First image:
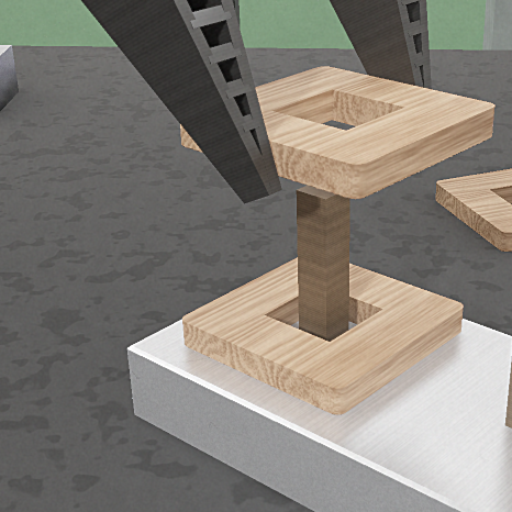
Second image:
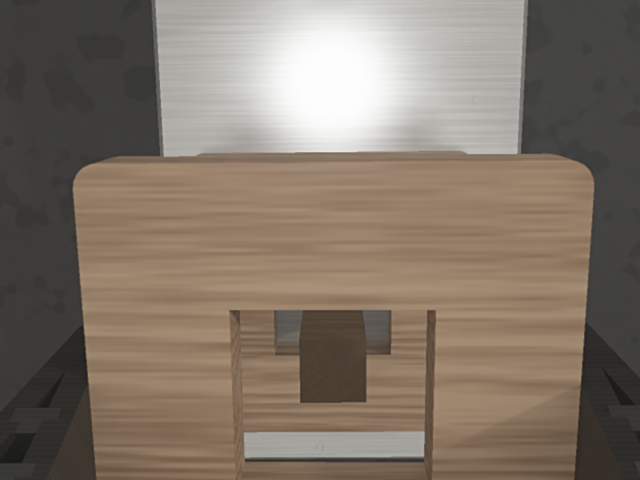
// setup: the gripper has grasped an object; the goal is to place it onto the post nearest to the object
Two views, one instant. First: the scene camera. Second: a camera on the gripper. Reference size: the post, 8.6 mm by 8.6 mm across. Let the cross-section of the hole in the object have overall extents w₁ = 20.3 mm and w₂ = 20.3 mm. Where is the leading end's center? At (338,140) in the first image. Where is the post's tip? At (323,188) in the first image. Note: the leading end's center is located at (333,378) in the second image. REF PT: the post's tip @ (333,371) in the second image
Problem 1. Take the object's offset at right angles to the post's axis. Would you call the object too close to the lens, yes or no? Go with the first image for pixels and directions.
Yes
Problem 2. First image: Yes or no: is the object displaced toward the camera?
Yes
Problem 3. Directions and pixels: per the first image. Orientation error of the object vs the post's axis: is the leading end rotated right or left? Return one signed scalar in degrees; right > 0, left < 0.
-1
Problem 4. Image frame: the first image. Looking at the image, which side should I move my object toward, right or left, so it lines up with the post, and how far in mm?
Left, 3.3 mm
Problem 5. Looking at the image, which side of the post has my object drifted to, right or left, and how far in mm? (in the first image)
Right, 3.3 mm
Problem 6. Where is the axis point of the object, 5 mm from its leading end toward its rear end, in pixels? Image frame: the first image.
(338,118)
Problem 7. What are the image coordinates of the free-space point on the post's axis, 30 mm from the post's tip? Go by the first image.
(322,56)
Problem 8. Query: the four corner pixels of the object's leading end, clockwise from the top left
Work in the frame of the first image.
(176,145), (323,93), (496,136), (357,201)
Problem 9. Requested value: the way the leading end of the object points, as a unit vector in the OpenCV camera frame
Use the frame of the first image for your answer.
[0.00, 0.87, 0.49]
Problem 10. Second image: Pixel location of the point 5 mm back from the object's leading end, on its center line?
(333,397)
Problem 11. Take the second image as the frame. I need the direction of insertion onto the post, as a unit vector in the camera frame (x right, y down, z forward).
[0.01, -0.21, 0.98]
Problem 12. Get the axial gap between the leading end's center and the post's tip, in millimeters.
12.4 mm
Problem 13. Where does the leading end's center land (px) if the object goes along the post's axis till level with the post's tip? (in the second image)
(333,339)
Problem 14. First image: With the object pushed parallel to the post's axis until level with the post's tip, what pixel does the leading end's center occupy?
(338,193)
